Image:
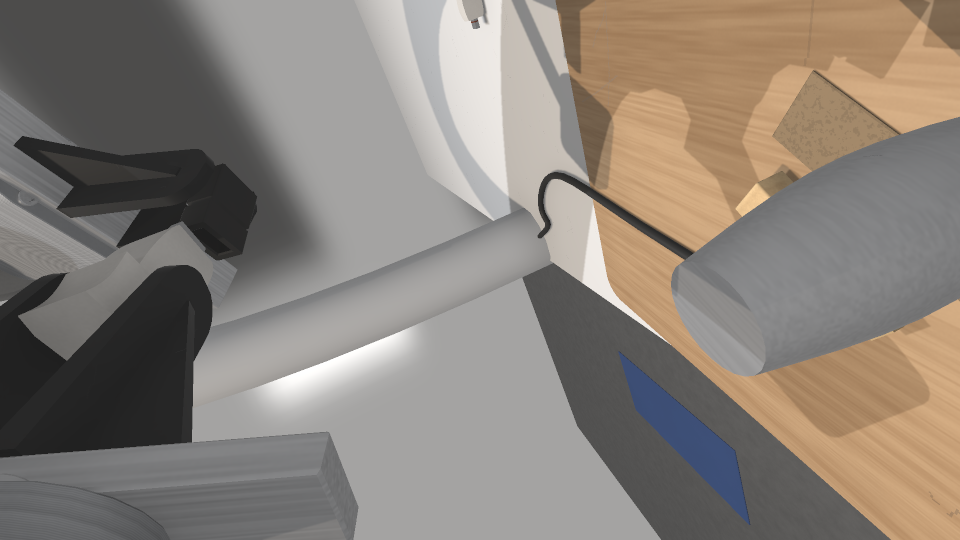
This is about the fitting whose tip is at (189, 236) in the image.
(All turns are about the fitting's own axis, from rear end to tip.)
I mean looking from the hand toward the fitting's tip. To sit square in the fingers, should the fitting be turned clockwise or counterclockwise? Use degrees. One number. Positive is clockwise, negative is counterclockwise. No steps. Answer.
17
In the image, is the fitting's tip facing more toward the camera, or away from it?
Away
